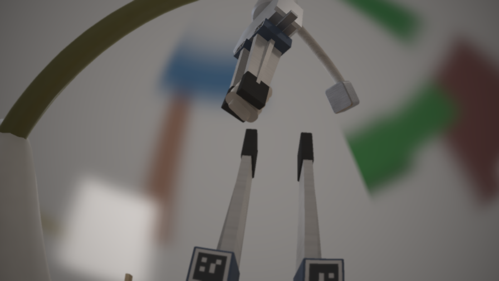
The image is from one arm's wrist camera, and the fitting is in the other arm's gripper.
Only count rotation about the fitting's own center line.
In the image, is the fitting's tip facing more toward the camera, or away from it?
toward

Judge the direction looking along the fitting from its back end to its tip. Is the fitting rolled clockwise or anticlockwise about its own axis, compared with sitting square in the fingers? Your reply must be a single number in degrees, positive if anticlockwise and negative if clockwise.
-0.8
